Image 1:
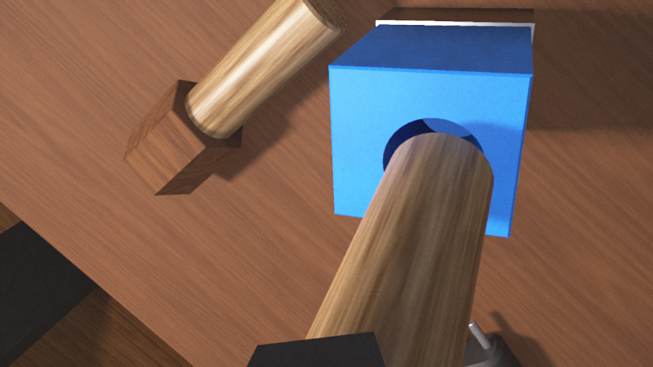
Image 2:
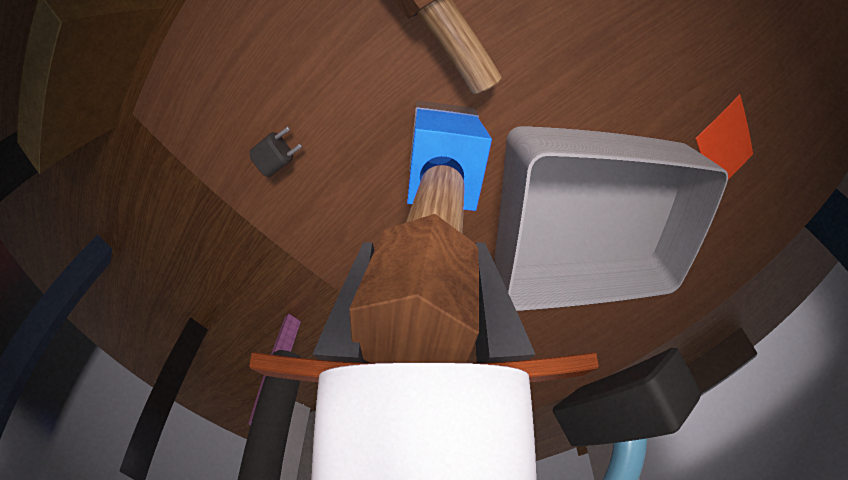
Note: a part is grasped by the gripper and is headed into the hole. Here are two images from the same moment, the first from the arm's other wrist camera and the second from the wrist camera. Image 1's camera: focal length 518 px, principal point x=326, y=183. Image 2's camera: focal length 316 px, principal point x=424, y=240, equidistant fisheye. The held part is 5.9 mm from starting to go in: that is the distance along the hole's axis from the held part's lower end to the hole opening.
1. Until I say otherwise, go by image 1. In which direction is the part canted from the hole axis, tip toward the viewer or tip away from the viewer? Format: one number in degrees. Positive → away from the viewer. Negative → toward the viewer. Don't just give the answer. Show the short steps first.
If it were straight, the part would be seen about 27° from end-on
It's seen about 35° from end-on
Its back end leans 35 - 27 = 8° away from the viewer, so its tip points toward the viewer
Final answer: -8

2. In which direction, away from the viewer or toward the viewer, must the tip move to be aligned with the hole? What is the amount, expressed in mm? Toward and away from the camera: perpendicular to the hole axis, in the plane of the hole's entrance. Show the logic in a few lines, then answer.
Image 1: tip at x=440, y=175, hole at x=432, y=166
Image 2: tip at x=442, y=185, hole at x=442, y=177
Let g be the gap along the axis, d the offset away from image 1's camera, and s the offset to the right in image 1
s ≈ 2.6 mm
In image 1 it looks 1.7 mm out along the axis: 0.45 g + 0.9 d - 0.02 s = 1.7
In image 2 it looks 5.0 mm out along the axis: 0.42 g - 0.42 d + 0.81 s = 5.0
Solving: g = 5.9 mm, d = -1.0 mm
Final answer: 1.0 mm away

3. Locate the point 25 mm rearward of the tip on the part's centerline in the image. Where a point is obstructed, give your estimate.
x=420, y=237

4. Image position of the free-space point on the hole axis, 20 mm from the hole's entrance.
x=420, y=202

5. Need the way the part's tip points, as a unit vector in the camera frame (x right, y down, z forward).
[0.34, -0.56, 0.75]

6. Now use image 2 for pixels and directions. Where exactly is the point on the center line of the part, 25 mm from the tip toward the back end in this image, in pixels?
x=438, y=203

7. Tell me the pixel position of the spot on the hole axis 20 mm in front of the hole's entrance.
x=443, y=191

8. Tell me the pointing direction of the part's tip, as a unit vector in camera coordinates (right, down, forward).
[0.13, -0.54, 0.83]

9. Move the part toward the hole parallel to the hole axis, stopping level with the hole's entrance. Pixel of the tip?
x=442, y=181

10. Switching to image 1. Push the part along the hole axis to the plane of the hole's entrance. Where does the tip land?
x=443, y=166

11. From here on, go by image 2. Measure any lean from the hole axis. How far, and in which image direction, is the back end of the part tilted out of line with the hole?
7° to the left

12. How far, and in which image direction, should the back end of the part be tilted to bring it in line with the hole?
7° to the right
